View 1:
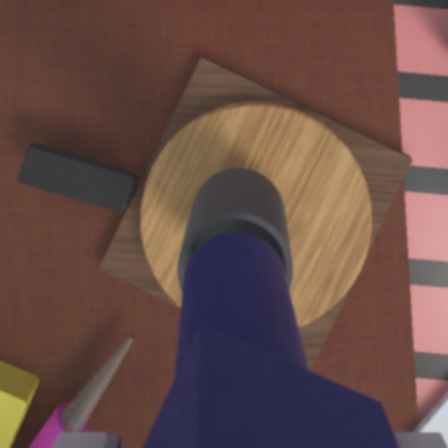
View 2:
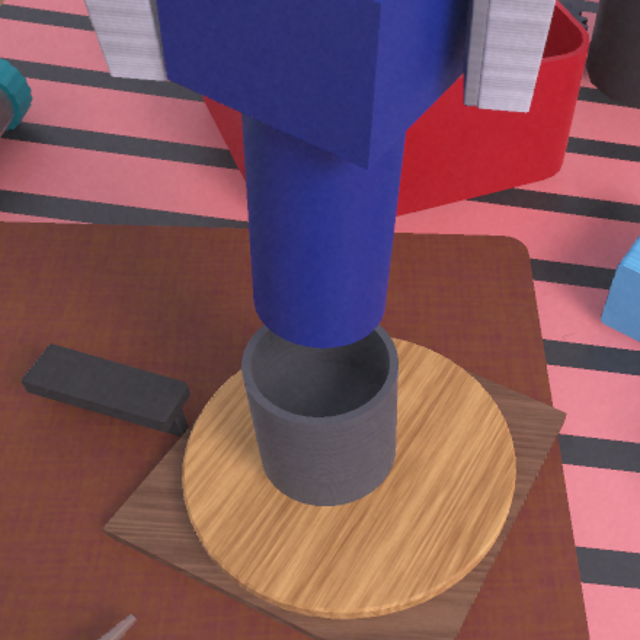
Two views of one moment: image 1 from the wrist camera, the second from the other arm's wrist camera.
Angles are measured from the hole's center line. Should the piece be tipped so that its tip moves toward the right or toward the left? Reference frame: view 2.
Its tip should move toward the right.

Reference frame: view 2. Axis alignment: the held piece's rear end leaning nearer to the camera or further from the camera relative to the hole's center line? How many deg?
0°

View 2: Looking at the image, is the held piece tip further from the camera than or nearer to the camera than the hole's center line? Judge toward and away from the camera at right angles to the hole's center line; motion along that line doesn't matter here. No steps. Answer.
further

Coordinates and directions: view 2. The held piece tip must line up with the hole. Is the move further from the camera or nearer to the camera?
nearer
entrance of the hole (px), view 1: (235, 270)
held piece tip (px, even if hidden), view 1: (234, 279)
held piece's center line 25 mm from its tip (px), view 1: (238, 333)
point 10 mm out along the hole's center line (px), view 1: (234, 288)
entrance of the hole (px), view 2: (321, 361)
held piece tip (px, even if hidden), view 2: (320, 304)
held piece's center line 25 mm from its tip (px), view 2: (322, 225)
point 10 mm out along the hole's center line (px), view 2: (318, 336)
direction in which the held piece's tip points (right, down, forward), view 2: [-0.19, 0.58, 0.79]
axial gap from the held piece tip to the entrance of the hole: 15.0 mm
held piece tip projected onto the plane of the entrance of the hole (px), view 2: (323, 344)
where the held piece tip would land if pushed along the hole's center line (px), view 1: (235, 253)
